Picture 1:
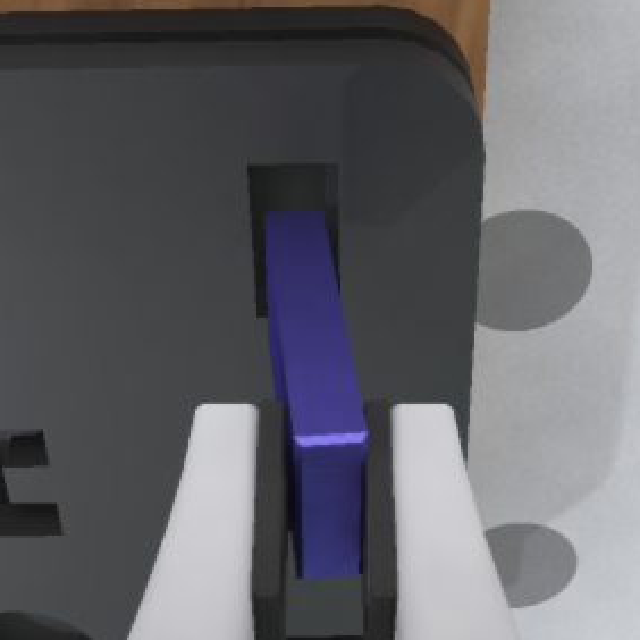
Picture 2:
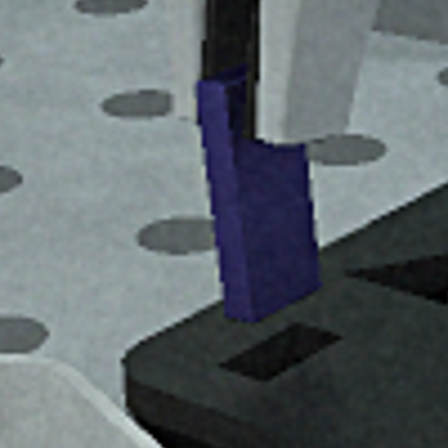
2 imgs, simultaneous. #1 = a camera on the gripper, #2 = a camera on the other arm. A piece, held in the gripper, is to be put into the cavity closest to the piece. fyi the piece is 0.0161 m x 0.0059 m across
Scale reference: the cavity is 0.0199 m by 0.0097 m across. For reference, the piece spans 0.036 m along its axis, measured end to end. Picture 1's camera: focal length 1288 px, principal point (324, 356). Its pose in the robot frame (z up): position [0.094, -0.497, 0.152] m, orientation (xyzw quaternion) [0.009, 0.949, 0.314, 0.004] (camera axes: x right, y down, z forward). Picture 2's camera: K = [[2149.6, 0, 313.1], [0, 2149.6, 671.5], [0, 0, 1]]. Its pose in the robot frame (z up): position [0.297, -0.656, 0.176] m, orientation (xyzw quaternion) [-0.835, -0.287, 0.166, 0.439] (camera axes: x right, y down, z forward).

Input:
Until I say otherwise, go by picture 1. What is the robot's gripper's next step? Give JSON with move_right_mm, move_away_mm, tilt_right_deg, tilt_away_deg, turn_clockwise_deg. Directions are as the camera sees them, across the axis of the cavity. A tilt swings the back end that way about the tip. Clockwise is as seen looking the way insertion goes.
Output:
{"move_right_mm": 0.1, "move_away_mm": 1.2, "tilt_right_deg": -6, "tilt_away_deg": 0, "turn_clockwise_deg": -1}

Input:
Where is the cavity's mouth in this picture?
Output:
(295, 243)

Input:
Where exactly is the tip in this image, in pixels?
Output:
(294, 275)

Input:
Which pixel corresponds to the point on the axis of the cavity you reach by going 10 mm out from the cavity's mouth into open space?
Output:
(293, 293)

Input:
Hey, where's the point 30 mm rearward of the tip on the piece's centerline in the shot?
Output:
(323, 462)

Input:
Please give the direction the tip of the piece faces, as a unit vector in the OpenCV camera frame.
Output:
[-0.10, -0.59, 0.80]

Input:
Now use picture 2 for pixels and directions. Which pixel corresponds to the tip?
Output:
(274, 304)

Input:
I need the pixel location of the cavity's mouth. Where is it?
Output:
(281, 351)

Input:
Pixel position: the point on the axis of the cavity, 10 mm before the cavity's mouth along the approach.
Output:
(279, 292)

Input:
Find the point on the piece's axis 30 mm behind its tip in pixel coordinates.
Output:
(251, 111)

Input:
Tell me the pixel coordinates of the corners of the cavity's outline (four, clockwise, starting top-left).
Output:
(216, 366), (297, 321), (345, 337), (264, 382)

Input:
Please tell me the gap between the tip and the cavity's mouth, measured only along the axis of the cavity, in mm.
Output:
8.4 mm

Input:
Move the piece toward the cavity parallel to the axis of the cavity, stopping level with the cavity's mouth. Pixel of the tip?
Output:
(276, 354)

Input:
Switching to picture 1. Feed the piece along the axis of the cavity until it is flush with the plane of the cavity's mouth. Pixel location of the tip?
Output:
(295, 234)

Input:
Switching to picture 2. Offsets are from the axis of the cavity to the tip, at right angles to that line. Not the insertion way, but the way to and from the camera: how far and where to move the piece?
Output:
0.9 mm farther from the camera
